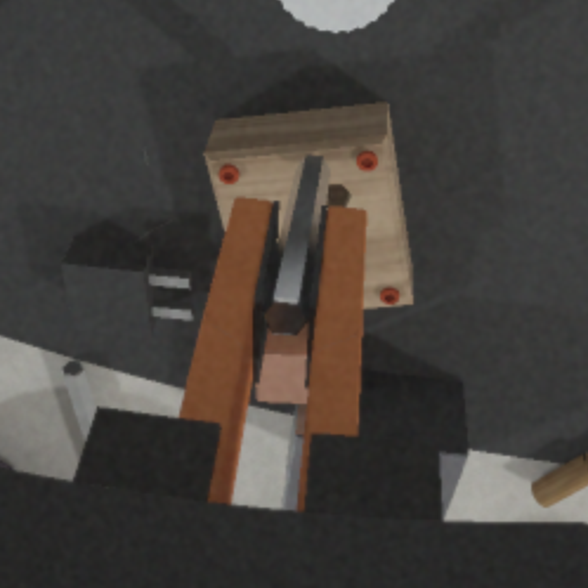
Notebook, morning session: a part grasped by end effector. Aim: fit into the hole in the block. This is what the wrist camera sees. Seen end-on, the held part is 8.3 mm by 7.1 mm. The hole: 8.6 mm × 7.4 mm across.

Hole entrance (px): (334, 196)
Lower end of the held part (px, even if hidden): (313, 168)
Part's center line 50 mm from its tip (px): (295, 262)
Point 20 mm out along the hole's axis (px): (330, 245)
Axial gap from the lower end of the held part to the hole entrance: 3 mm
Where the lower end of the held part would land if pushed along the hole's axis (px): (314, 162)
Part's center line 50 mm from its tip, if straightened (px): (294, 304)
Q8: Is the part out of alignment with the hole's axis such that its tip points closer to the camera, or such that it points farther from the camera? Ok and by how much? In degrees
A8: Farther, 11°
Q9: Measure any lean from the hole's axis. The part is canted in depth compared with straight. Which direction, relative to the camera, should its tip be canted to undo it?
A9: Toward the camera
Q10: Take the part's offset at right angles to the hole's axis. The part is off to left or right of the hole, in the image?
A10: Left
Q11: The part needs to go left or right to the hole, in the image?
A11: Right
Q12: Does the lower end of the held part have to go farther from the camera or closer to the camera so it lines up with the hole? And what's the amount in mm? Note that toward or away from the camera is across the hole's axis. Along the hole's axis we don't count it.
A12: Farther, 9 mm
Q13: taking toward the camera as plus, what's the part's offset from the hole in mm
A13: +9 mm
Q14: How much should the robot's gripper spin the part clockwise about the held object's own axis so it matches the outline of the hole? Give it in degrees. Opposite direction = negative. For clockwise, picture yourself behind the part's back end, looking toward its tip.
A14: -13
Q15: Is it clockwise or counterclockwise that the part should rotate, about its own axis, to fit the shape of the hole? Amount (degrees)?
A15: Counterclockwise, 13°
